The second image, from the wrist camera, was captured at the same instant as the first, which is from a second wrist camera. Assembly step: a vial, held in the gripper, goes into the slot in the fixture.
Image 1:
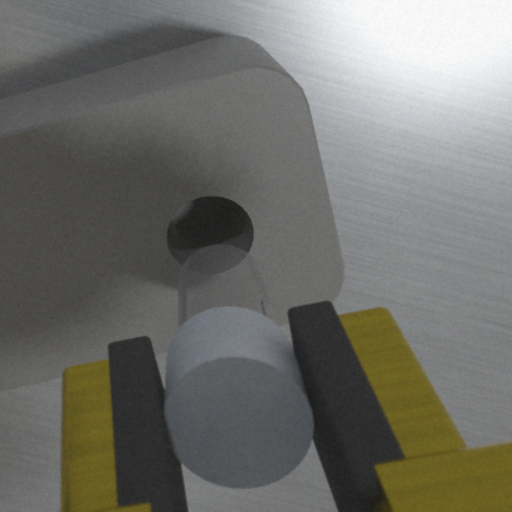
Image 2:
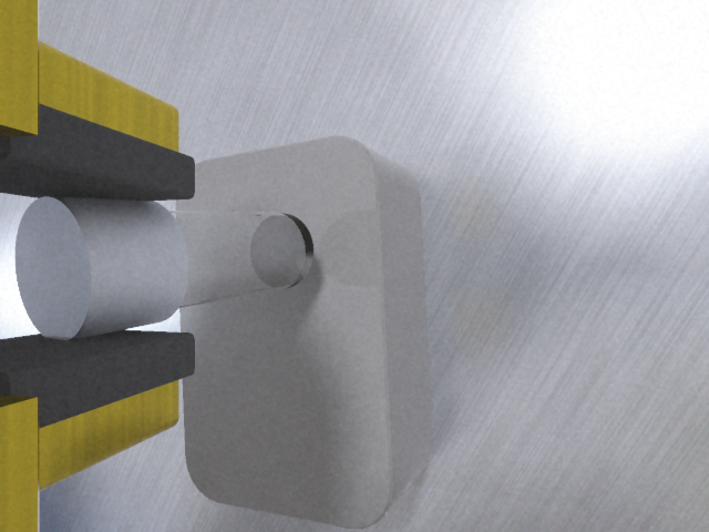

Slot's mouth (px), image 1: x=210, y=235
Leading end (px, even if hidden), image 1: x=220, y=281
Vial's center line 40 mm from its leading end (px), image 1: x=237, y=420
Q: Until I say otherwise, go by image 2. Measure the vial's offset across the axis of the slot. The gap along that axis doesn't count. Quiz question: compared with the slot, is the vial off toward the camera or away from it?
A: Toward it
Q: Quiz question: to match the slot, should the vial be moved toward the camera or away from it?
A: Away from it
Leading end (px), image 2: x=278, y=250
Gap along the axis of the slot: 8.1 mm
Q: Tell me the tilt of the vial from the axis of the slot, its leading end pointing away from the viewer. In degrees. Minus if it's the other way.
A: -7
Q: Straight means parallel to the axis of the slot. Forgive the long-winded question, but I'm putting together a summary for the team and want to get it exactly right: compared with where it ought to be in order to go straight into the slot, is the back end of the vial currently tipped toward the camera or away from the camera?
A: Away
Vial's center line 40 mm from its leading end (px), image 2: x=57, y=269
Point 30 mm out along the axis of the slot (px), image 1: x=239, y=331
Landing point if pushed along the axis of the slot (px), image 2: x=300, y=252
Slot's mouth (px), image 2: x=280, y=251
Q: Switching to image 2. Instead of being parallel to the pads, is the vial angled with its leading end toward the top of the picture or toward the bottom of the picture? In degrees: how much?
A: Up, 5°
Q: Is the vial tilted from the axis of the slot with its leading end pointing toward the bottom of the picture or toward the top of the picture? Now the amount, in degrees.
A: Up, 5°
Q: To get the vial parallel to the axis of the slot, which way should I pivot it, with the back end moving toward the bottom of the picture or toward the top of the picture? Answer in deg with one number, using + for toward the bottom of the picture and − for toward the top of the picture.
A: -5
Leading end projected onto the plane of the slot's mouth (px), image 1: x=214, y=259
